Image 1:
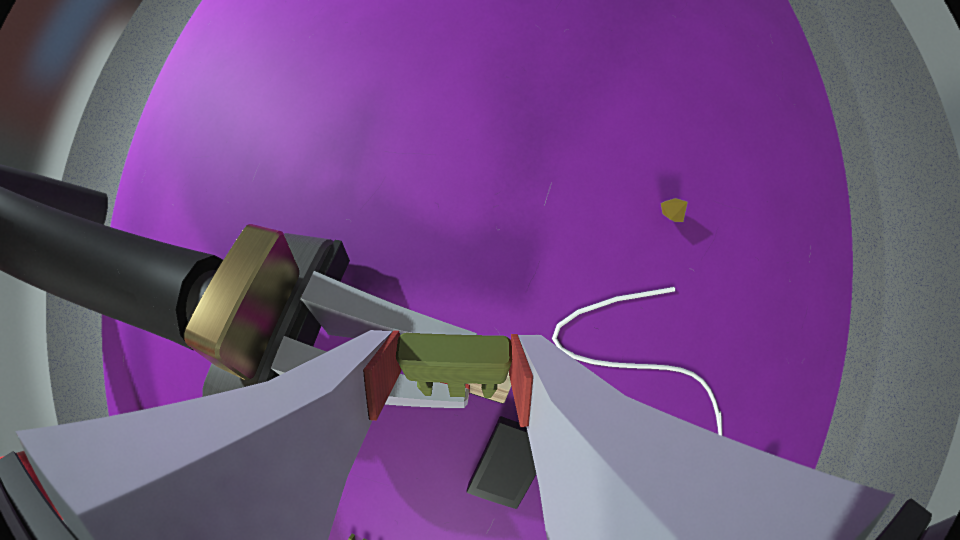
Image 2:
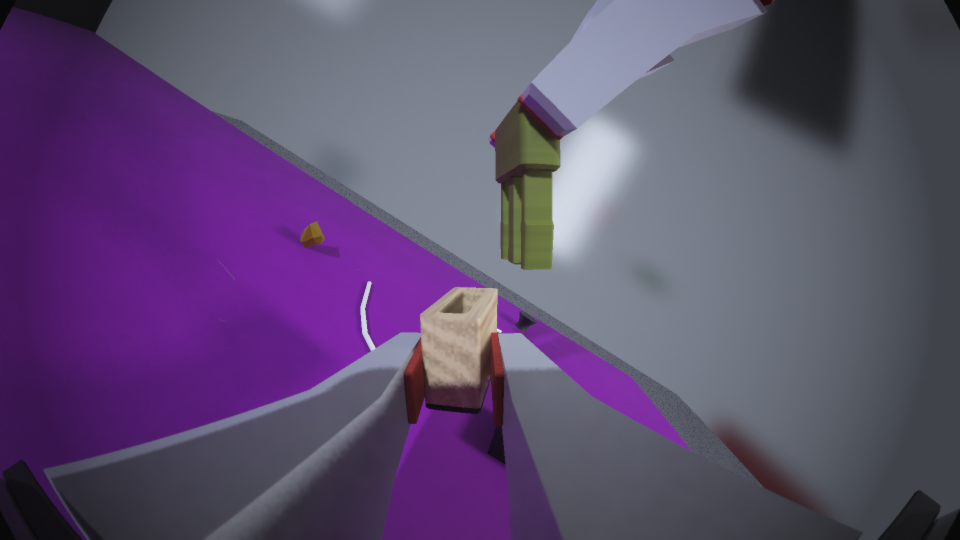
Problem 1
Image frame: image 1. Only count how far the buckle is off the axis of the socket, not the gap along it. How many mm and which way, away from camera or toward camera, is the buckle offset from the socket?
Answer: 16.0 mm toward the camera.

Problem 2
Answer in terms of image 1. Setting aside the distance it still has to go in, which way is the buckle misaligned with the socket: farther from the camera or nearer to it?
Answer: Nearer

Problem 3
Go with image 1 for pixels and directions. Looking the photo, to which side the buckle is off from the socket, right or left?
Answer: Left

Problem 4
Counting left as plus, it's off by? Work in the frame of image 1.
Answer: 7.3 mm

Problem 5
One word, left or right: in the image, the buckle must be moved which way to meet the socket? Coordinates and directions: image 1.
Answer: right

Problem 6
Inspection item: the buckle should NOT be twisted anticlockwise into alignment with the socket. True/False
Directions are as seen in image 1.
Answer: True

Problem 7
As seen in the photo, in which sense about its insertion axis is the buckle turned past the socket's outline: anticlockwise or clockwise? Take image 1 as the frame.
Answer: anticlockwise

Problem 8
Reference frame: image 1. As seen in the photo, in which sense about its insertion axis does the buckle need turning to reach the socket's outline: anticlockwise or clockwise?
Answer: clockwise
